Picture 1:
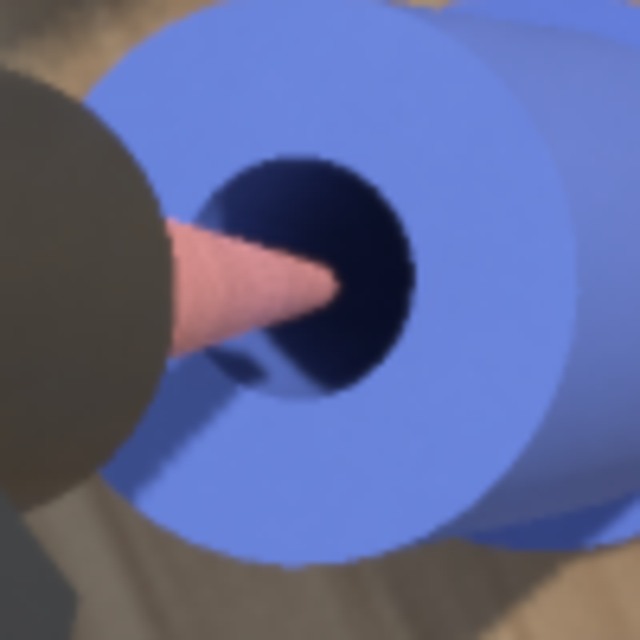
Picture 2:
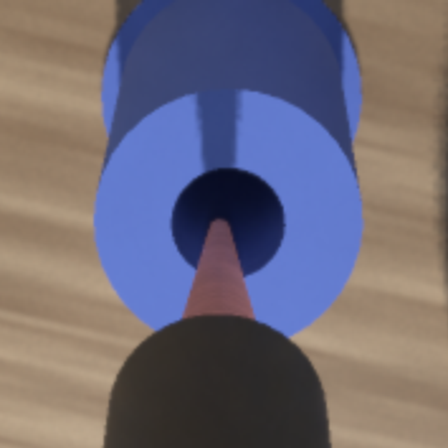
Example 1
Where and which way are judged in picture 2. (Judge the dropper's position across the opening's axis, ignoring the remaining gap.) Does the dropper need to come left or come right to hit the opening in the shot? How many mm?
Right, 0.8 mm

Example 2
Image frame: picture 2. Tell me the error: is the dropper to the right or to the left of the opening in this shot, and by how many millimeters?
To the left, 0.8 millimeters

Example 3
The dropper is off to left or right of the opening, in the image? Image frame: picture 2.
Left
